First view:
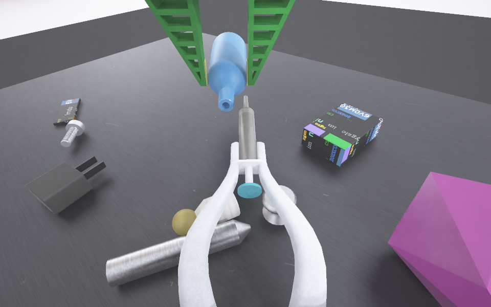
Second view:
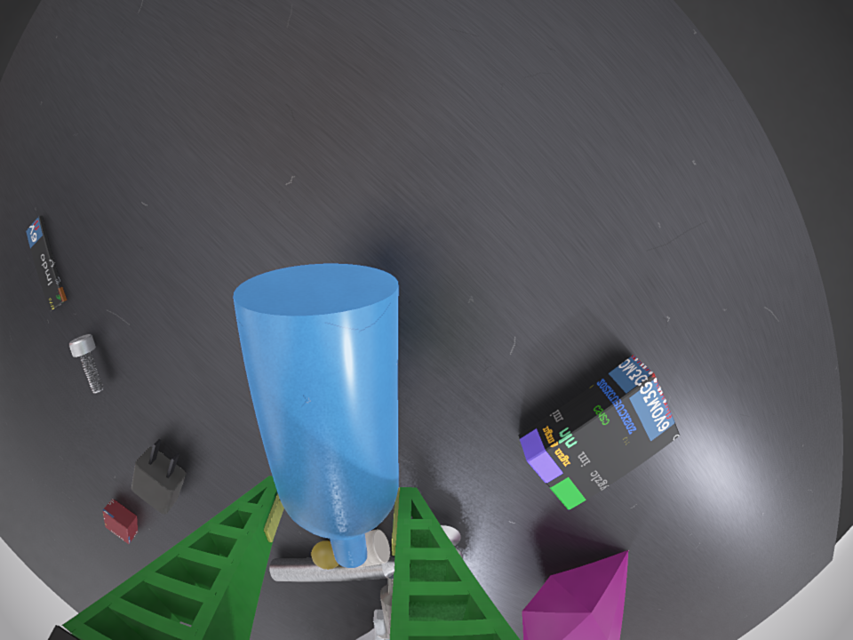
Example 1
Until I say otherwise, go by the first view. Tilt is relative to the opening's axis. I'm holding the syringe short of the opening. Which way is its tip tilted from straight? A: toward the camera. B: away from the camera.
A

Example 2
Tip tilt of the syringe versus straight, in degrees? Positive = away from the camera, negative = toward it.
-2°

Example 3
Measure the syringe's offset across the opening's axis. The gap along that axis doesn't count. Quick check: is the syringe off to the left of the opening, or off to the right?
It's off to the right.

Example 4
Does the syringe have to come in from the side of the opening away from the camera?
No
